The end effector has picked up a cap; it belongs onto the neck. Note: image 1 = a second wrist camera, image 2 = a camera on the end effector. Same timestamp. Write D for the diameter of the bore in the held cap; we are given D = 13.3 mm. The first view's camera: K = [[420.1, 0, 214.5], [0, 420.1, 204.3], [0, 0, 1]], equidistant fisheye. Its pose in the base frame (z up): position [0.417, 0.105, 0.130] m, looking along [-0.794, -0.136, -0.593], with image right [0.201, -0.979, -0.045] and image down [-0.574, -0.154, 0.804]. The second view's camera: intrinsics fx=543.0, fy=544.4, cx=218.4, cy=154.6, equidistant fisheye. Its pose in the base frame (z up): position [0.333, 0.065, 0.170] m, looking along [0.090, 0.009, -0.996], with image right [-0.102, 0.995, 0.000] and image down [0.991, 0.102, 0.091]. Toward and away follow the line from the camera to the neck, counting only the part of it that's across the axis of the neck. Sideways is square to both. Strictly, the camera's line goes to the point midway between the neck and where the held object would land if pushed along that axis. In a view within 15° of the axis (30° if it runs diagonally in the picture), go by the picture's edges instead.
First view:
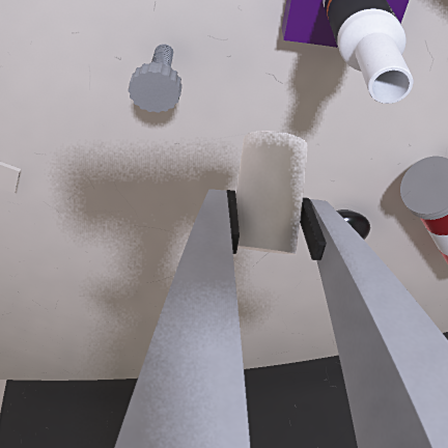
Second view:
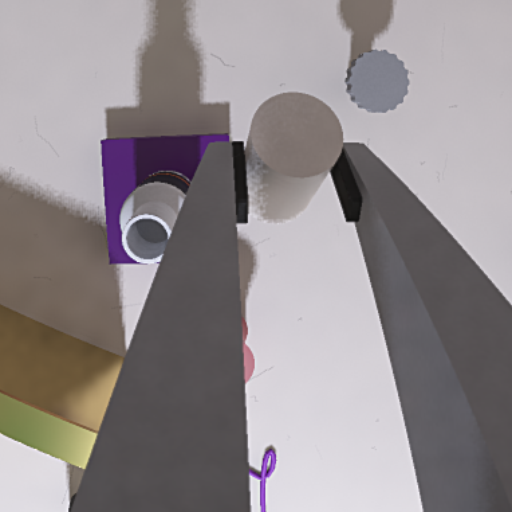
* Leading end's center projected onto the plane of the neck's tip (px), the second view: (269, 180)
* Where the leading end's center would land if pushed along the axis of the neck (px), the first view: (273, 109)
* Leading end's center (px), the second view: (274, 188)
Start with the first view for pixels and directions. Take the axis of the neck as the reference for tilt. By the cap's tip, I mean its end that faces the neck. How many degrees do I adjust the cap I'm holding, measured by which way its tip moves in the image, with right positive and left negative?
-15.6°
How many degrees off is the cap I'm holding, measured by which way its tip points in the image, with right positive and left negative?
15.6°
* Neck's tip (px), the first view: (391, 85)
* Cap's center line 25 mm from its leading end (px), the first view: (263, 242)
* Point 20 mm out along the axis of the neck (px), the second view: (134, 262)
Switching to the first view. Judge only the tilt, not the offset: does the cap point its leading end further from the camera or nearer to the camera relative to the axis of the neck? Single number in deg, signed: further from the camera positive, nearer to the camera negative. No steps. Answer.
-24.7
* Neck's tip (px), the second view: (147, 239)
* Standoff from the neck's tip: 11.9 mm
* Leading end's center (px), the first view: (275, 141)
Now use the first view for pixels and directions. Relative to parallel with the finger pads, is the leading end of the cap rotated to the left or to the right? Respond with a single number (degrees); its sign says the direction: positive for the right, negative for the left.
+3.1
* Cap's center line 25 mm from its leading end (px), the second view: (295, 137)
